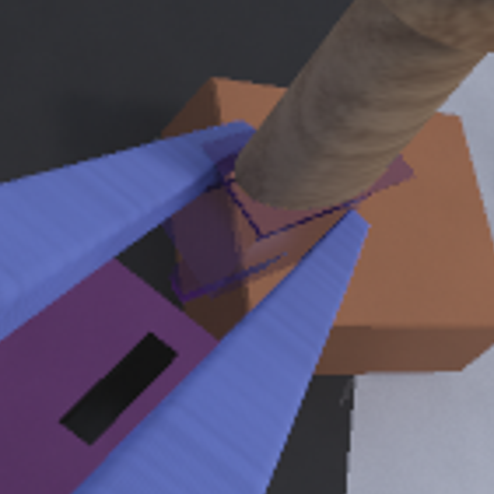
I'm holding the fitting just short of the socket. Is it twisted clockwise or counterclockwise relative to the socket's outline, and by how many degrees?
Clockwise, 20 degrees.
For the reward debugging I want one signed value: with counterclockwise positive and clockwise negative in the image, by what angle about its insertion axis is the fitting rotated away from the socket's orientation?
-20°
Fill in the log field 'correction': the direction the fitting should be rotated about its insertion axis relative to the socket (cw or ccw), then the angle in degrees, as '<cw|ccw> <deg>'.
ccw 20
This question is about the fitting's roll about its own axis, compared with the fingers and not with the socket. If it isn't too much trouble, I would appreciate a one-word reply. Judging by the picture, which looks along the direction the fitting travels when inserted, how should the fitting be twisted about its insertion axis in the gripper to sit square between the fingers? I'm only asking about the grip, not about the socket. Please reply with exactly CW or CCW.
CCW
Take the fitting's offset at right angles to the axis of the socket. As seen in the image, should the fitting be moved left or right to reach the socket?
Left
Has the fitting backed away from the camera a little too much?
Yes
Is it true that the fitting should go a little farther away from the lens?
No
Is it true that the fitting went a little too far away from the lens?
Yes
